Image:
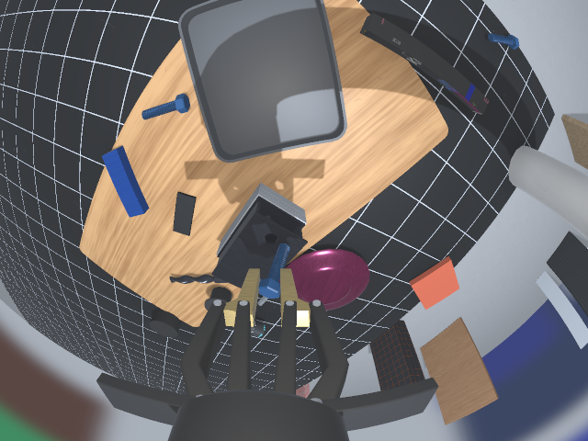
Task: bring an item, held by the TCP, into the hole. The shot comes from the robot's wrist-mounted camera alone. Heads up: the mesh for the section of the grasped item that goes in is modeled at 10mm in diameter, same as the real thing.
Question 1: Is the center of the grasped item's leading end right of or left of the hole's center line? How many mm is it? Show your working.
Tip at x=284, y=246, hole at x=270, y=239
Gap along the axis ≈ 2.5 mm
Pushed straight in, it lands at x=284, y=245
Its miss has a component of 13.8 px right
Scale that way ≈ 1.17 px/mm
Offset = 13.8 / 1.17 = 11.8 mm
So: Right, 11.8 mm
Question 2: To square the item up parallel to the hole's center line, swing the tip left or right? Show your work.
Tip at x=284, y=246
30 mm back along its center line: x=274, y=275
If it were straight, that would be at x=284, y=271
The difference has a component of 10.1 px left
At about 1.31 px/mm, that's 10.1 / 1.31 = 7.7 mm
Its back end leans asin(7.7 / 30) = 15° that way, so its tip points right
So: Left
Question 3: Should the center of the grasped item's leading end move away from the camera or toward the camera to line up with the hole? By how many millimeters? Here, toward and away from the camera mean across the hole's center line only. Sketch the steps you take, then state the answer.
Tip at x=284, y=246, hole at x=270, y=239
Gap along the axis ≈ 2.5 mm
Pushed straight in, it lands at x=284, y=245
Its miss has a component of 5.7 px away from the camera
Scale that way ≈ 0.93 px/mm
Offset = 5.7 / 0.93 = 6.1 mm
So: Toward, 6.1 mm
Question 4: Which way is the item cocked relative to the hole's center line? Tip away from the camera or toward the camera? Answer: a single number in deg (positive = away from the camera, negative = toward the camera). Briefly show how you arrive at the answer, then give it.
If it were straight, the item would be seen about 39° from end-on
It's seen about 51° from end-on
Its back end leans 51 - 39 = 12° away from the camera, so its tip points toward the camera
So: -12
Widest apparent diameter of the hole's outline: 13 px
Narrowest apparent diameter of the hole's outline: 11 px
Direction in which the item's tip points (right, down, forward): [0.24, -0.66, 0.71]
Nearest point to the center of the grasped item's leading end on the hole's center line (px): x=270, y=240
